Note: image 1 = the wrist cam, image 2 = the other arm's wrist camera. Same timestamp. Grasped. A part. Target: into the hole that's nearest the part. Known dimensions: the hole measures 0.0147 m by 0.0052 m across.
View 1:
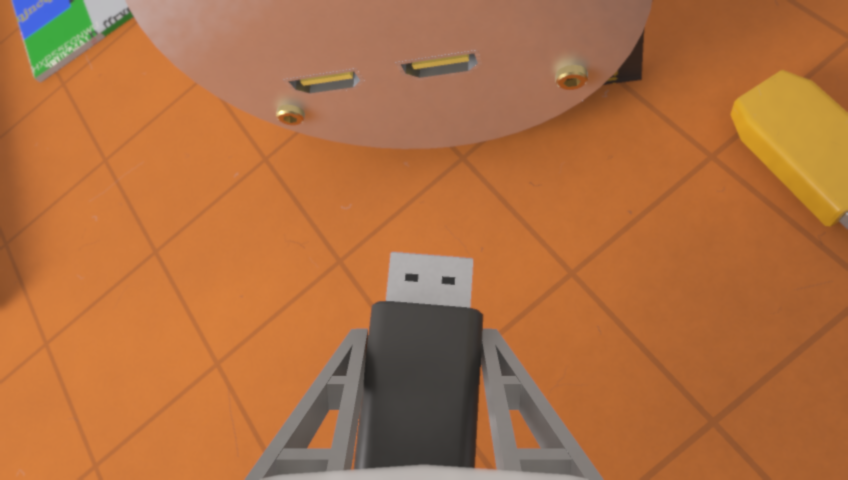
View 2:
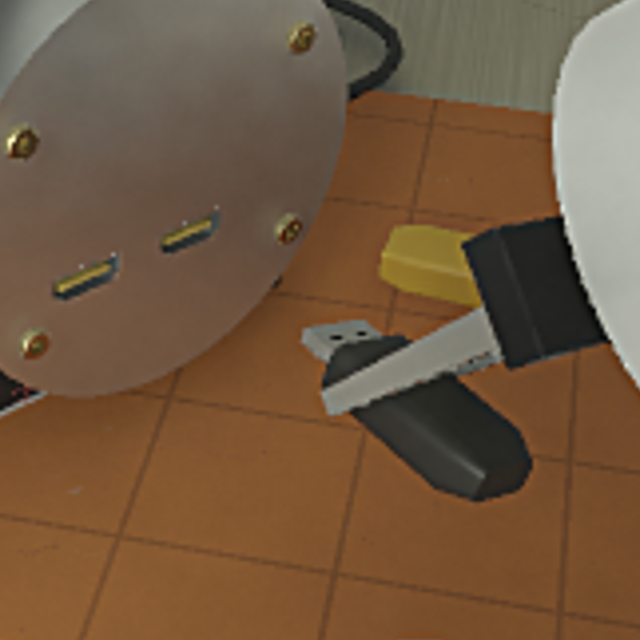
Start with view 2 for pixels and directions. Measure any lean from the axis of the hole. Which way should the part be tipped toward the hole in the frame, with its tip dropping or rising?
dropping
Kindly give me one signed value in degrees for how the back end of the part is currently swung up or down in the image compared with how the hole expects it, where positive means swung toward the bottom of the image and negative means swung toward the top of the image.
+3.2°
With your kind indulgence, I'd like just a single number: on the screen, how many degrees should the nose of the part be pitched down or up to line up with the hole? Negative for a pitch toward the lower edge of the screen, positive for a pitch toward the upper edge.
-3.2°
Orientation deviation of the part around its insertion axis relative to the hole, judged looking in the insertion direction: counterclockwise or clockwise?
clockwise
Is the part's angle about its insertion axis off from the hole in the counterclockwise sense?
No.
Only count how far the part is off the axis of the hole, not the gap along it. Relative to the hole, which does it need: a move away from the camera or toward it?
away
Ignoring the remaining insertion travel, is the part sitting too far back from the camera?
No.
